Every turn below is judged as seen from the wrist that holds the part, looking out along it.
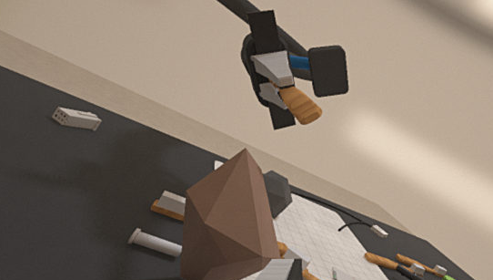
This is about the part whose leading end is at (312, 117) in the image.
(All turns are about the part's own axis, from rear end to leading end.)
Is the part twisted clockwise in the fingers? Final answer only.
yes
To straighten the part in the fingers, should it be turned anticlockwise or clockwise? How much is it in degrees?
anticlockwise, 17°
